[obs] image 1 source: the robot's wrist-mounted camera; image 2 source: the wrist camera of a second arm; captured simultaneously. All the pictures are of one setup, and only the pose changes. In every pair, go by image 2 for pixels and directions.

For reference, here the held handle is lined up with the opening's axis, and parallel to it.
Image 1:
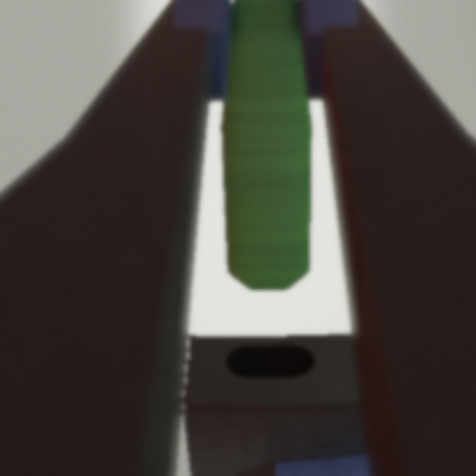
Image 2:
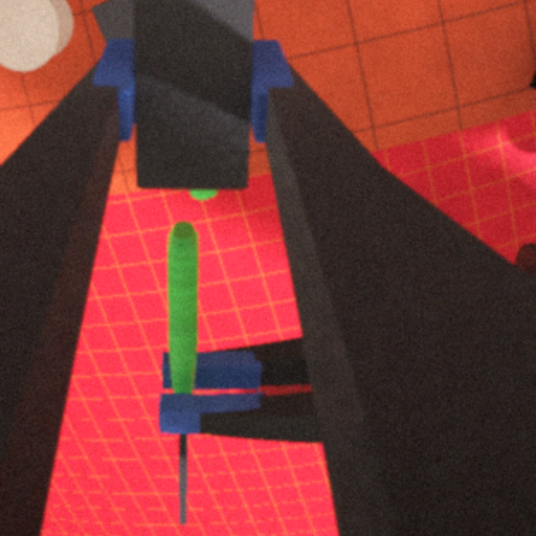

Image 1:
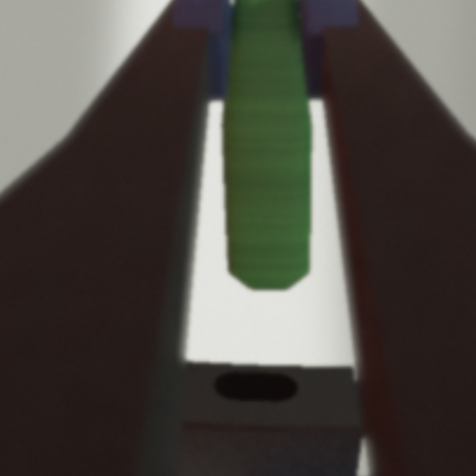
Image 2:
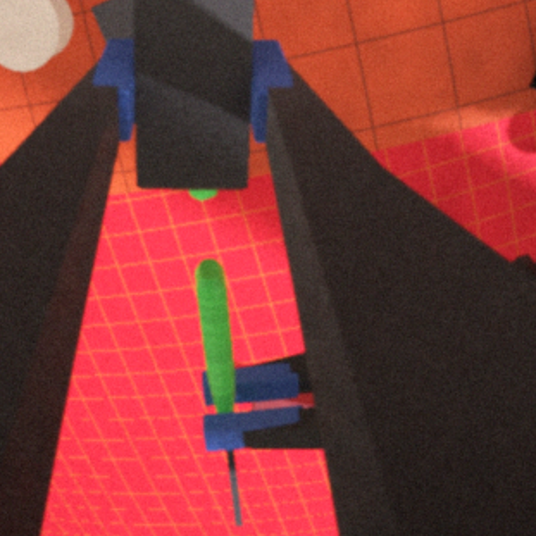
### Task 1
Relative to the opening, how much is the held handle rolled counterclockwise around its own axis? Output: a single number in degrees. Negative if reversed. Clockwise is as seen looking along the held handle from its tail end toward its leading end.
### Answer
-2
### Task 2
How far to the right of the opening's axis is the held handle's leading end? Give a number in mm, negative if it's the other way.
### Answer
6.6
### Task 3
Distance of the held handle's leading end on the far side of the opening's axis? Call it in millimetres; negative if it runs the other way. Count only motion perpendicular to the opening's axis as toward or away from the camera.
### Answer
-1.0
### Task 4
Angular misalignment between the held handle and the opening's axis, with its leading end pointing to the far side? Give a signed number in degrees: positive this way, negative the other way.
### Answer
-4
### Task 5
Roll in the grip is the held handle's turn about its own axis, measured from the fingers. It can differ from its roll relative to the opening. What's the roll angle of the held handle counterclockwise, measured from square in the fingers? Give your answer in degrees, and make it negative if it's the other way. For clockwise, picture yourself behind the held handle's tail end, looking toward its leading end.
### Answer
-2
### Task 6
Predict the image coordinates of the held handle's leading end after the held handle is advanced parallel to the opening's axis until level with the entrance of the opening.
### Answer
(211, 153)

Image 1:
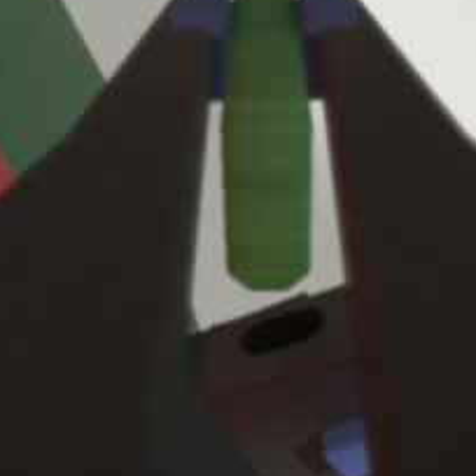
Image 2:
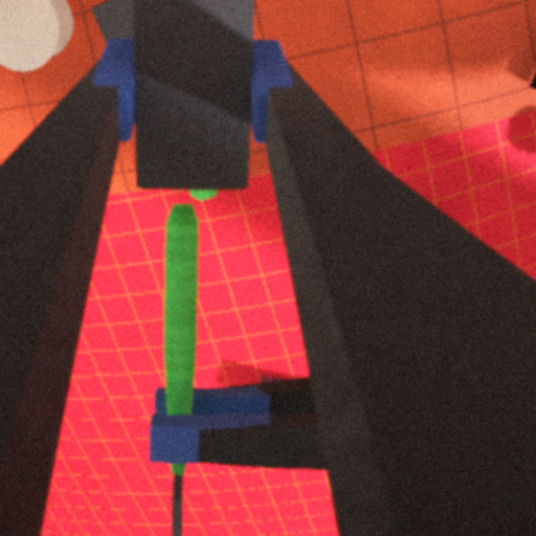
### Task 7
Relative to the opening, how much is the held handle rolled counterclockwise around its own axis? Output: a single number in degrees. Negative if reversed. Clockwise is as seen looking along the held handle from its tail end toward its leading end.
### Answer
0
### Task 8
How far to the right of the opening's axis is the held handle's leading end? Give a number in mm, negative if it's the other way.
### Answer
-0.1
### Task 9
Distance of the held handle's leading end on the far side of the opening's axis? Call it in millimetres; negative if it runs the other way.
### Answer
-3.0
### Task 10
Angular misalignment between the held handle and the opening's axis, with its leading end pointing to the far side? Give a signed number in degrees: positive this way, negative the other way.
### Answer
23
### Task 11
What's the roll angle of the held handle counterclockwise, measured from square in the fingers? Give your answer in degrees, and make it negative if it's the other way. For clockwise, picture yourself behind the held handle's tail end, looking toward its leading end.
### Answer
0
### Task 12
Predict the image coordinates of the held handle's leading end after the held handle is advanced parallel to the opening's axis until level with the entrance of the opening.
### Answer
(182, 156)

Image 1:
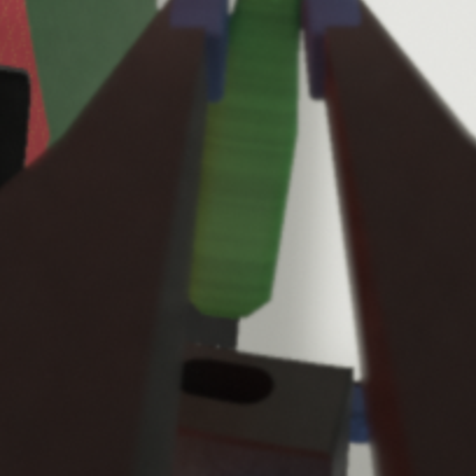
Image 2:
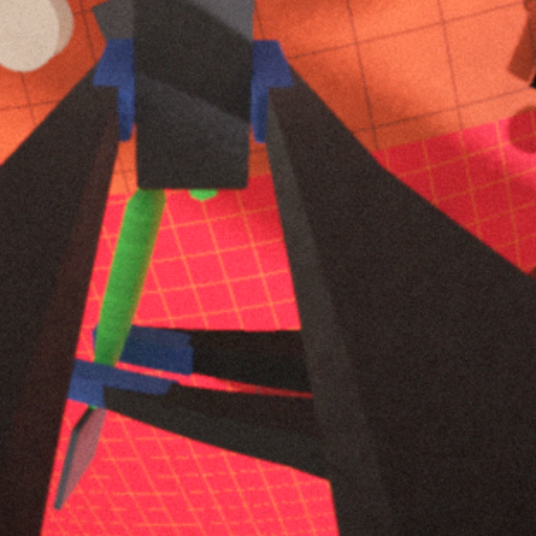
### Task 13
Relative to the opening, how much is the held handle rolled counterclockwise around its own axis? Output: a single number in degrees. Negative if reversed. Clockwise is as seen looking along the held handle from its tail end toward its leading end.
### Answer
14
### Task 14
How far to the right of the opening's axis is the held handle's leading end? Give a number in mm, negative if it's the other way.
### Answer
-7.9
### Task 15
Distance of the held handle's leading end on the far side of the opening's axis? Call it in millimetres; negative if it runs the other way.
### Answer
1.9
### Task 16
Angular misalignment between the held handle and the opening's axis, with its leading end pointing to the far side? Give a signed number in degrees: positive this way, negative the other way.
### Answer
5
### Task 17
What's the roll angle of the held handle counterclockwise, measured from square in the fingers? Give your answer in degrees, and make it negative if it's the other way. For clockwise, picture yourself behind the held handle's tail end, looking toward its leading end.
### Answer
1
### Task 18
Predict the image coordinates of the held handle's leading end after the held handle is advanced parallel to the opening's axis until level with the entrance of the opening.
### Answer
(150, 148)

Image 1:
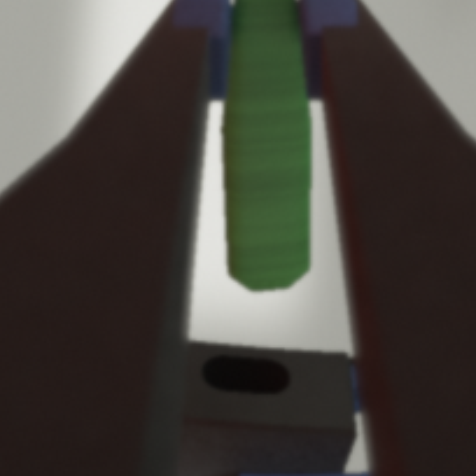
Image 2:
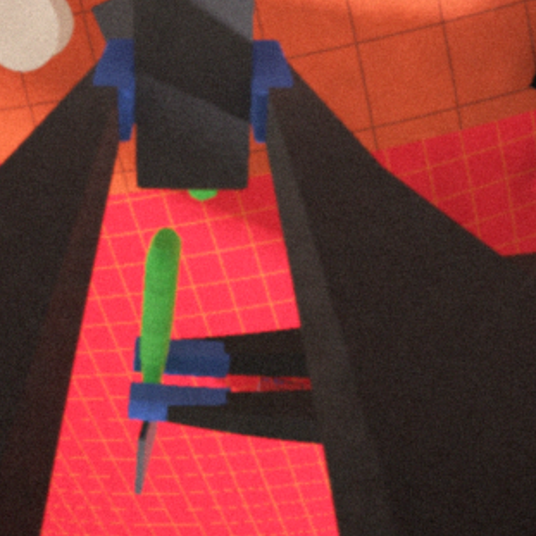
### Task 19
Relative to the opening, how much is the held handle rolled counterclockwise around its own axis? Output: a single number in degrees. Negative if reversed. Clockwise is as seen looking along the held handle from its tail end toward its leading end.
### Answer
8
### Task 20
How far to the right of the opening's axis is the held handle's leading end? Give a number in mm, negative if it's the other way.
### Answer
-4.5
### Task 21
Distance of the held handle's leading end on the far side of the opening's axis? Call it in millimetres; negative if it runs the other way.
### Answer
-1.4
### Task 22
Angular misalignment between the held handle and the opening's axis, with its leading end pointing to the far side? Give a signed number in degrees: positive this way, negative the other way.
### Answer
-8
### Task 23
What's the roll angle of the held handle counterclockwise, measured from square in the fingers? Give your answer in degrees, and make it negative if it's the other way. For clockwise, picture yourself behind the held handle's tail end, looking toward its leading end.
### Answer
8
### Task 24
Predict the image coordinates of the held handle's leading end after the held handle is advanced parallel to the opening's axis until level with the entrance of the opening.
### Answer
(164, 153)
